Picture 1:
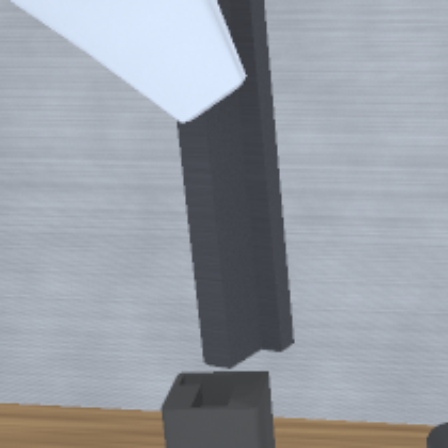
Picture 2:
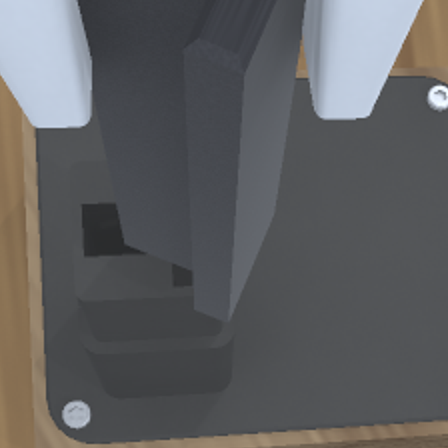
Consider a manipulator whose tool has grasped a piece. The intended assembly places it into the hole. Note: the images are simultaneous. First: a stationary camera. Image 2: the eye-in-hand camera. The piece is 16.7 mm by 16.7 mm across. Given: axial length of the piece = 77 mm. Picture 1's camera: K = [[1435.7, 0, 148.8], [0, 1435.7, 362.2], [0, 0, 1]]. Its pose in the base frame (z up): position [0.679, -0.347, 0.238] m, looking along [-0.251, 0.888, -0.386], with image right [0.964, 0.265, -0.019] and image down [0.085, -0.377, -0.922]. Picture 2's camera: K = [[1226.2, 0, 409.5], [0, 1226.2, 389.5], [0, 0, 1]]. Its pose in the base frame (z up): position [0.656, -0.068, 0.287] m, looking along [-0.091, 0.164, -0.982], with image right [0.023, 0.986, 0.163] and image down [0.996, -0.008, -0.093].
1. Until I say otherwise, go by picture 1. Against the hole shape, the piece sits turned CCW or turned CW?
CW
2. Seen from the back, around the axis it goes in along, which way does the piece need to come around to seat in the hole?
Counterclockwise
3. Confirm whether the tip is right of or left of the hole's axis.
right
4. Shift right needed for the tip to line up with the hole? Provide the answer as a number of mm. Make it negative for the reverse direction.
-6
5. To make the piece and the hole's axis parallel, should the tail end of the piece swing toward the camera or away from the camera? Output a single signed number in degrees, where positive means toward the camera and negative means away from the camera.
0
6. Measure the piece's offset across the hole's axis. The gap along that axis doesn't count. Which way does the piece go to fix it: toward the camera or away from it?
Toward the camera, 5 mm.
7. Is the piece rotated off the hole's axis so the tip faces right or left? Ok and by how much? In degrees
0°
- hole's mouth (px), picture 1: x=216, y=390
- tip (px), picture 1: x=240, y=355
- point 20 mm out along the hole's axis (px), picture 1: x=207, y=301
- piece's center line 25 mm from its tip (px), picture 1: x=228, y=243
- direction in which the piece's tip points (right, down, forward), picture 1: [0.12, 0.93, 0.36]
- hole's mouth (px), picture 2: x=146, y=227
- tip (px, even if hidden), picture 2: x=193, y=246
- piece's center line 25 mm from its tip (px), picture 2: x=191, y=180
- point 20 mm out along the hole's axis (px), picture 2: x=137, y=177
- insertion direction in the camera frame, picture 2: [-0.15, 0.18, 0.97]
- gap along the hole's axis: 5 mm
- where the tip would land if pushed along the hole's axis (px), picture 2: x=194, y=258
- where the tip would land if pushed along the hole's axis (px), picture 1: x=242, y=377
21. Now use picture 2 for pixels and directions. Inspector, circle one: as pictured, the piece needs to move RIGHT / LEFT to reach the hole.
Left
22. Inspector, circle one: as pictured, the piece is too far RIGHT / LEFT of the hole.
Right
